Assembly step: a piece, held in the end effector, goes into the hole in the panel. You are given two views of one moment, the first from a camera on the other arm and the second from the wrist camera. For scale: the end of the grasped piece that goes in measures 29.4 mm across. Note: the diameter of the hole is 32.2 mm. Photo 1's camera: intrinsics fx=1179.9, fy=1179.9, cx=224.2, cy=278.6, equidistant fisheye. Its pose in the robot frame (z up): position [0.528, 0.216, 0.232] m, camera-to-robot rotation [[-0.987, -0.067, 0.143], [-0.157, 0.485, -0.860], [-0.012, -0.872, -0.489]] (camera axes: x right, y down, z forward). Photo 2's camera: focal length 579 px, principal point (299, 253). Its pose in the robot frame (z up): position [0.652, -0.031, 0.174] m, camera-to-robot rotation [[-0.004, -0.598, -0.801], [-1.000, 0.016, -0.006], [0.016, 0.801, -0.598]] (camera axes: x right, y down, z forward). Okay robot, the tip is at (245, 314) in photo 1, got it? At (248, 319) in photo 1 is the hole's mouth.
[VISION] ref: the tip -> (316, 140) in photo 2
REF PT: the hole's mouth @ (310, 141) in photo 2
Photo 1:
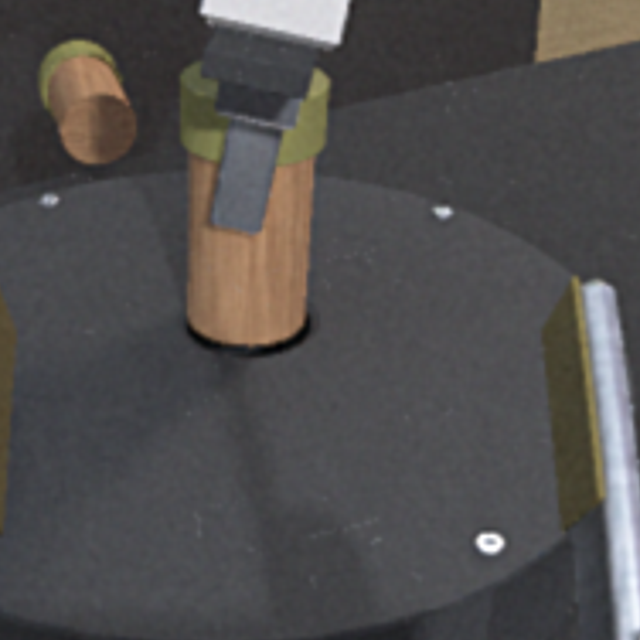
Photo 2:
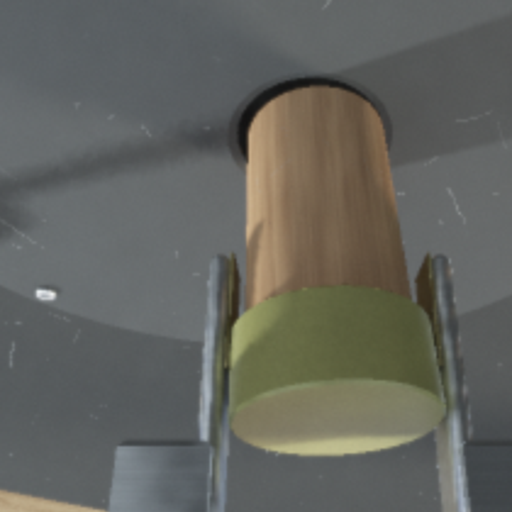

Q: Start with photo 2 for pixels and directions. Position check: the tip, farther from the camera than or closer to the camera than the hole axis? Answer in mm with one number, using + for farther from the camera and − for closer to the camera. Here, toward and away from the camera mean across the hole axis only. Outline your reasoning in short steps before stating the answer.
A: Photo 2: tip at (316, 140), hole at (310, 141)
Photo 1: tip at (245, 314), hole at (248, 319)
Let g be the gap along the axis, d the offset away from photo 2's camera, and s the offset to the right in photo 2
s ≈ 1.3 mm
In photo 2 it looks -0.1 mm out along the axis: 0.67 g + 0.74 d - 0.01 s = -0.1
In photo 1 it looks -0.7 mm across the axis (right is positive): 1.0 d + 0.09 s = -0.7
Solving: g = 0.8 mm, d = -0.8 mm
Answer: -0.8
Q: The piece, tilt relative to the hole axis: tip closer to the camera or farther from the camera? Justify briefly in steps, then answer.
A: If it were straight, the piece would be seen about 42° from end-on
It's seen about 44° from end-on
Its rear end leans 44 - 42 = 2° farther from the camera, so its tip points closer to the camera
Answer: closer
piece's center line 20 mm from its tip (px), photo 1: (248, 243)
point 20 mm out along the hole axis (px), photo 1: (248, 249)
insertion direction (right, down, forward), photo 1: [0.01, 0.87, 0.49]
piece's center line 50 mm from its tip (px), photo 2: (331, 350)
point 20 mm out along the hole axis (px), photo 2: (312, 210)
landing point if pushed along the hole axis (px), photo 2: (315, 138)
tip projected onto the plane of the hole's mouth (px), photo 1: (245, 316)
